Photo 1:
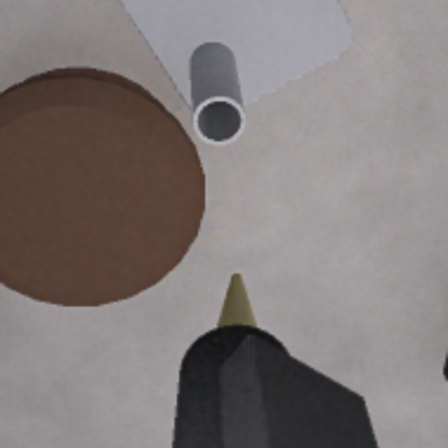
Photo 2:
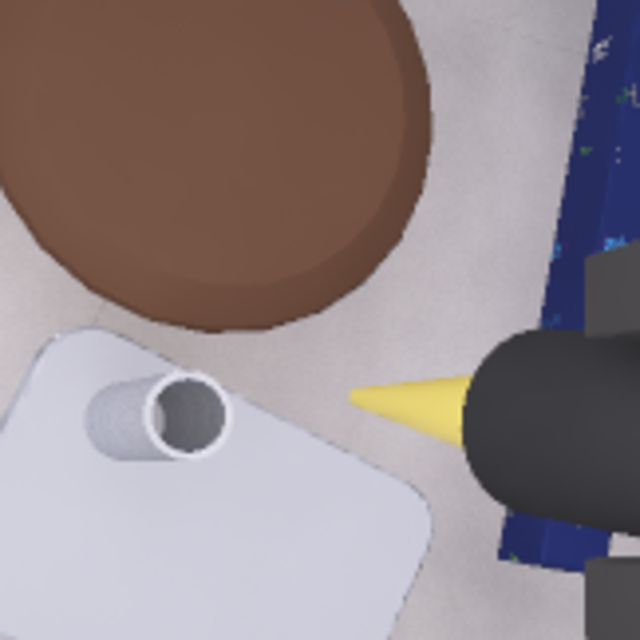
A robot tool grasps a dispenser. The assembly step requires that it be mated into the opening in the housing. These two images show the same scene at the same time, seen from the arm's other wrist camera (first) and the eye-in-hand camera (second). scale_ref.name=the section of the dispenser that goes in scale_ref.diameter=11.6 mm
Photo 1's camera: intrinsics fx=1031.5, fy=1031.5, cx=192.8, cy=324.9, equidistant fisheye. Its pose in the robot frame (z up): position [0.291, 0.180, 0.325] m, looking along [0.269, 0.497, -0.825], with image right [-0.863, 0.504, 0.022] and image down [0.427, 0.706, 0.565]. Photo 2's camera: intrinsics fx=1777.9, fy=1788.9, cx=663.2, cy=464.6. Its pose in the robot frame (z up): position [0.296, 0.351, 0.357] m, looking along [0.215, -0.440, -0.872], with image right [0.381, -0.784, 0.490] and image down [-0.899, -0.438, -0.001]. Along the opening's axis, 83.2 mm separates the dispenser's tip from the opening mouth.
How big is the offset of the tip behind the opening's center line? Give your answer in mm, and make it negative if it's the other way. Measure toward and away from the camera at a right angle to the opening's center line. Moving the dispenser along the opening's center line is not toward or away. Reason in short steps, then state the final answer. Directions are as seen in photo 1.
Photo 1: tip at (236, 278), opening at (219, 121)
Photo 2: tip at (357, 397), opening at (188, 415)
Let g be the gap along the axis, d the offset away from photo 1's camera, and s the offset to the right in photo 1
s ≈ -0.1 mm
In photo 1 it looks 33.0 mm out along the axis: 0.39 g + 0.92 d = 33.0
In photo 2 it looks 20.7 mm out along the axis: 0.25 g - 0.54 d - 0.8 s = 20.7
Solving: g = 83.5 mm, d = 0.5 mm
Answer: +0.5

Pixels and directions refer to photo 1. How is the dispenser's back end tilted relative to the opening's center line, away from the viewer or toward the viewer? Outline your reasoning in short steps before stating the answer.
If it were straight, the dispenser would be seen about 32° from end-on
It's seen about 23° from end-on
Its back end leans 32 - 23 = 9° toward the viewer, so its tip points away from the viewer
Answer: Toward
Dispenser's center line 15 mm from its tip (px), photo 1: (236, 308)
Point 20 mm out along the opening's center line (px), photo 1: (222, 150)
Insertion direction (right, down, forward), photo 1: [-0.02, -0.56, 0.82]
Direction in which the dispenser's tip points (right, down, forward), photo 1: [0.04, -0.44, 0.90]
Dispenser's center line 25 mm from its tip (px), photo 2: (456, 410)
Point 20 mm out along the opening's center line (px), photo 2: (221, 412)
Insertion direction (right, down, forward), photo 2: [-0.49, 0.00, 0.87]
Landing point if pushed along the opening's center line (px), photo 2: (188, 414)
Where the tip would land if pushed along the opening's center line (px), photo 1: (219, 122)
